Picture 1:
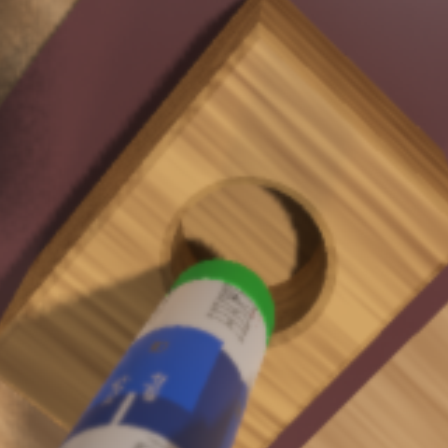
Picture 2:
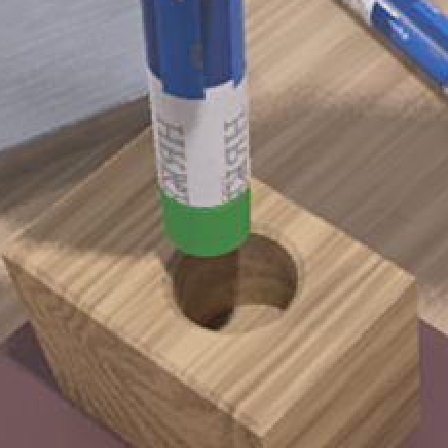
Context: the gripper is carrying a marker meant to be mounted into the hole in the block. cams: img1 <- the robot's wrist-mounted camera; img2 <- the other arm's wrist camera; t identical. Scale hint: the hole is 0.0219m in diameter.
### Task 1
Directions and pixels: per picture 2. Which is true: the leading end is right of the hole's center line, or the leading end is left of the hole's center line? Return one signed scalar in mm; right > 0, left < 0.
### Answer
-2.5
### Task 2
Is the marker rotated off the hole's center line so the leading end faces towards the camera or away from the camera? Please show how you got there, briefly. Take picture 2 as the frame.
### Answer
Leading end at (208, 228)
30 mm back along its center line: (198, 89)
If it were straight, that would be at (178, 100)
The difference has a component of 8.6 px away from the camera
At about 4.77 px/mm, that's 8.6 / 4.77 = 1.8 mm
Its back end leans asin(1.8 / 30) = 3° that way, so its leading end points towards the camera
Answer: Towards
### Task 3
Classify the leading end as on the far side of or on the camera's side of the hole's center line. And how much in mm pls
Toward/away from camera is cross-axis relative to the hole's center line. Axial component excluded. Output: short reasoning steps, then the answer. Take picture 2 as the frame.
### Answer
Picture 2: leading end at (208, 228), hole at (234, 276)
Picture 1: leading end at (221, 311), hole at (248, 266)
Let g be the gap along the axis, d the offset away from picture 2's camera, and s the offset to the right in picture 2
s ≈ -2.5 mm
In picture 2 it looks 8.7 mm out along the axis: 0.62 g + 0.79 d + 0.01 s = 8.7
In picture 1 it looks -3.0 mm across the axis (right is positive): -0.96 d - 0.29 s = -3.0
Solving: g = 9.1 mm, d = 3.9 mm
Answer: Far side, 3.9 mm
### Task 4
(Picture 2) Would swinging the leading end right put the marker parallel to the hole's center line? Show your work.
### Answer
Leading end at (208, 228)
30 mm back along its center line: (198, 89)
If it were straight, that would be at (178, 100)
The difference has a component of 21.9 px right
At about 6.78 px/mm, that's 21.9 / 6.78 = 3.2 mm
Its back end leans asin(3.2 / 30) = 6° that way, so its leading end points left
Answer: Yes
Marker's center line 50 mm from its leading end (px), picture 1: (156, 440)
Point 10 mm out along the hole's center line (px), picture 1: (246, 290)
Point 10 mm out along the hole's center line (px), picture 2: (226, 240)
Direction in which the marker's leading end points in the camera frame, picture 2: [-0.07, 0.63, 0.78]
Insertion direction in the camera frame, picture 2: [0.02, 0.56, 0.83]
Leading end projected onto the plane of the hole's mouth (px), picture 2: (215, 262)
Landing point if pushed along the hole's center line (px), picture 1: (224, 289)
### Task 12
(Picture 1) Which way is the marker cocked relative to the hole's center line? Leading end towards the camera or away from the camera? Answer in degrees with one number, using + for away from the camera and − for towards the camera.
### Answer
5
